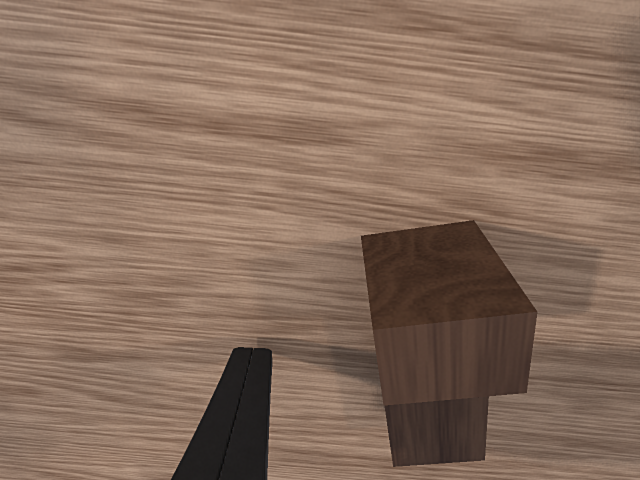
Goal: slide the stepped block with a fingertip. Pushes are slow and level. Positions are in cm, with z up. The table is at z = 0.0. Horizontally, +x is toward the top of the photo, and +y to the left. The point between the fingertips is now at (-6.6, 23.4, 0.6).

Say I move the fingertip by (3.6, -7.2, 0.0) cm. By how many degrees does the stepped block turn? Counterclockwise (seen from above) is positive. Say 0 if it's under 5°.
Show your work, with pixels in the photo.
The push goes from (253, 353) to (506, 264).
In the photo, it goes mostly right.
The center of mass is at (431, 352). Projected to the push's height, it's at (425, 333).
The push's line passes above the center of mass.
Pushing right, above the center of mass, turns it clockwise.
Answer: -52
